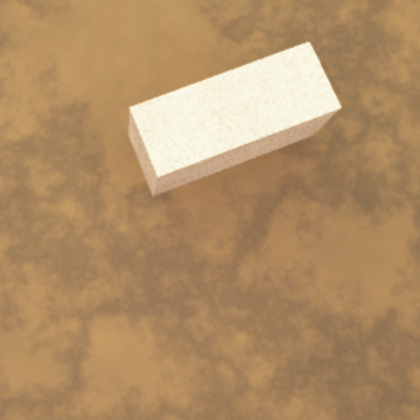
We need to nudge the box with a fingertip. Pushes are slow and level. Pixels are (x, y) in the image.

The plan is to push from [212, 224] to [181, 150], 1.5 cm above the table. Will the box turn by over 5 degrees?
Yes

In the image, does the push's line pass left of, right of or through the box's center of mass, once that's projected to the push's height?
Left of it
